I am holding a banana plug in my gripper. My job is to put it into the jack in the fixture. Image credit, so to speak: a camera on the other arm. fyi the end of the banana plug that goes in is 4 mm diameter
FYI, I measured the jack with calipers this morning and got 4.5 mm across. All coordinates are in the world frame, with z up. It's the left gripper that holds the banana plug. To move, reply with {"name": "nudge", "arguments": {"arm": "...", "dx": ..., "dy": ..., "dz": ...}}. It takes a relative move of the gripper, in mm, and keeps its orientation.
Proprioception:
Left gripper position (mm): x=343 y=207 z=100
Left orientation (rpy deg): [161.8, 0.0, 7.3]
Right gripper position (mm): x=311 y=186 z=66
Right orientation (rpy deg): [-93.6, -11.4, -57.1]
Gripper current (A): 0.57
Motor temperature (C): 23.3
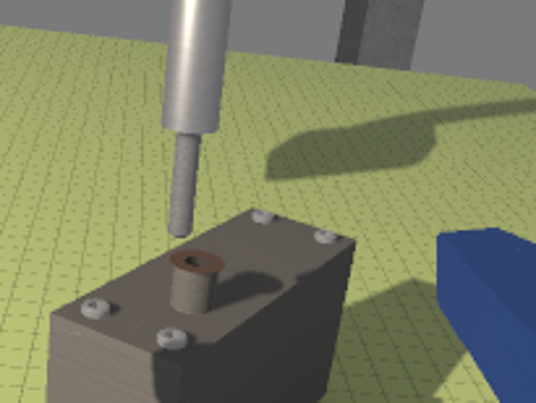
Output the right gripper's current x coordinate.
311

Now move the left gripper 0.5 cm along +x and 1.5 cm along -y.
{"name": "nudge", "arguments": {"arm": "left", "dx": 5, "dy": -15, "dz": 0}}

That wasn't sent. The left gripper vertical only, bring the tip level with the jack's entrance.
{"name": "nudge", "arguments": {"arm": "left", "dx": 0, "dy": 0, "dz": -9}}
